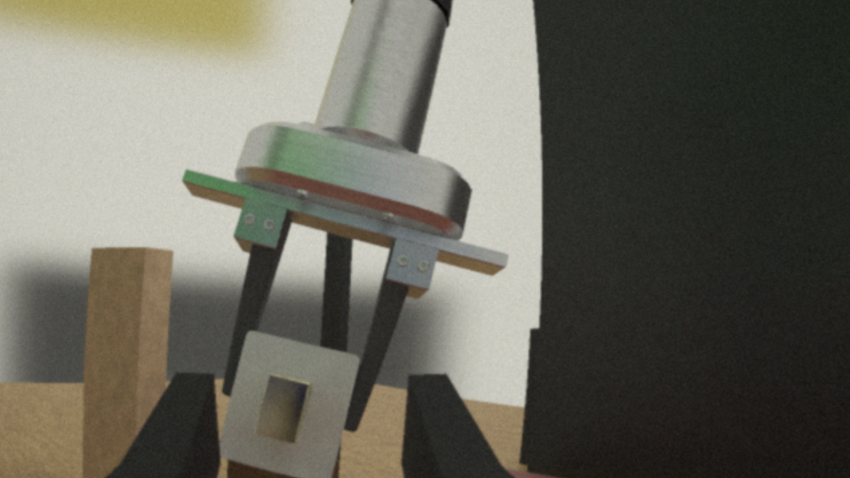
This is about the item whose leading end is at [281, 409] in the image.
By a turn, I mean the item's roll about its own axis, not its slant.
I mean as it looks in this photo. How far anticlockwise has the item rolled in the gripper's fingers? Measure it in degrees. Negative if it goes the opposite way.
2
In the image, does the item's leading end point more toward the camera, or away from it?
Toward
